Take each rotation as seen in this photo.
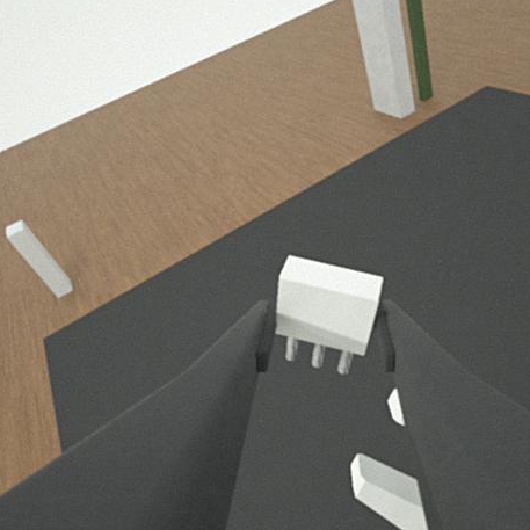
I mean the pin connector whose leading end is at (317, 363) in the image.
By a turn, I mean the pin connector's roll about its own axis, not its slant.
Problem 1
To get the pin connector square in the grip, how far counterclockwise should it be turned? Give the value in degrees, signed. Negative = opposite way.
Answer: +12.3
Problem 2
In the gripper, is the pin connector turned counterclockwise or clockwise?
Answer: clockwise
